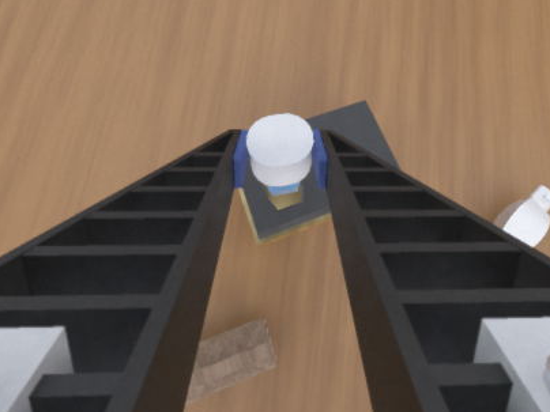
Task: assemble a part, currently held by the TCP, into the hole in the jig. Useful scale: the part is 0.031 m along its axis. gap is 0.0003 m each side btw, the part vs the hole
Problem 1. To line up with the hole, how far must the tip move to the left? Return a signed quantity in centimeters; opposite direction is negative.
-0.10

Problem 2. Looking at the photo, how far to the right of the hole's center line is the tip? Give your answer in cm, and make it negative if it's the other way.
-0.10

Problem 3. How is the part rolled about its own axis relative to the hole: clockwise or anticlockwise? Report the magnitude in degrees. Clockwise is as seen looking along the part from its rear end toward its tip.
Clockwise, 10 degrees

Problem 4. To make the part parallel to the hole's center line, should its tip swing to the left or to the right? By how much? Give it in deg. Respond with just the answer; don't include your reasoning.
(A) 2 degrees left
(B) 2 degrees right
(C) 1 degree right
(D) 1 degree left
A

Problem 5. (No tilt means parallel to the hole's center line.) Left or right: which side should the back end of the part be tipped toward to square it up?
Right

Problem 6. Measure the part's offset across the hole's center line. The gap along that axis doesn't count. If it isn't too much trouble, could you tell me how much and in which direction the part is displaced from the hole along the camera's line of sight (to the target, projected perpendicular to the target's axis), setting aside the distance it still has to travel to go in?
1.5 mm away from the camera

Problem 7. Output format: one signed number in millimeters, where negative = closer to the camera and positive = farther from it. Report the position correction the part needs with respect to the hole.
-1.5

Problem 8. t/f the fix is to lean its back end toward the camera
true
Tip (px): (282, 177)
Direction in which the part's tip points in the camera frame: [-0.02, 0.47, 0.88]

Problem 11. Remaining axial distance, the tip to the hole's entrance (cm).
Hard to tell when looking along the axis: probably 0.90 to 2.50 cm. A side view would help.
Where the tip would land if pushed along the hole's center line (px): (281, 185)
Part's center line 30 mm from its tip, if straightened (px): (283, 147)
